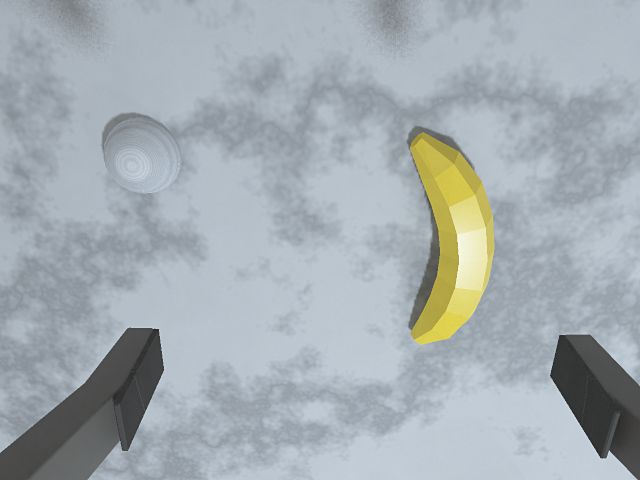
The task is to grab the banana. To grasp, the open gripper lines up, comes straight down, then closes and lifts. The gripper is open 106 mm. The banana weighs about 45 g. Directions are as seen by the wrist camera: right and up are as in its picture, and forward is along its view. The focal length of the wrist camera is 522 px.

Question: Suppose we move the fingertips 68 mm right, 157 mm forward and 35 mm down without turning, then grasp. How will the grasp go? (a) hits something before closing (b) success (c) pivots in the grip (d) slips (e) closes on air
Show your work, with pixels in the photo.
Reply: Open fingertips: [363, 353] and [549, 356]
Their height above the table: 11 mm
Way in: clear.
Between the pads: nothing. They close 1 mm to the side of it.
Answer: e

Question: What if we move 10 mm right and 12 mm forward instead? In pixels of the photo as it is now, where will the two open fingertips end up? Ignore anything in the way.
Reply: [210, 340] and [571, 345]
